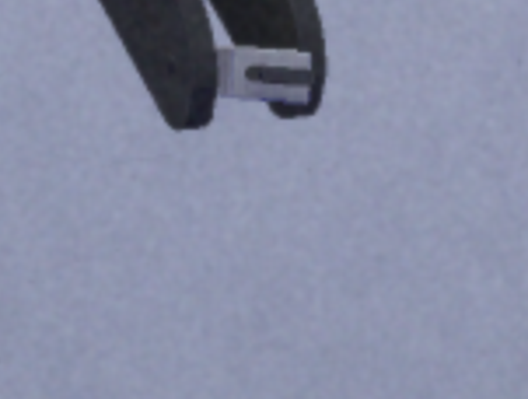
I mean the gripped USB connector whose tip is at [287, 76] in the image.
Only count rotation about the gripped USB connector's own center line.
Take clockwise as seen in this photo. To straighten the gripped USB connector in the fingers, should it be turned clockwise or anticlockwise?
Anticlockwise
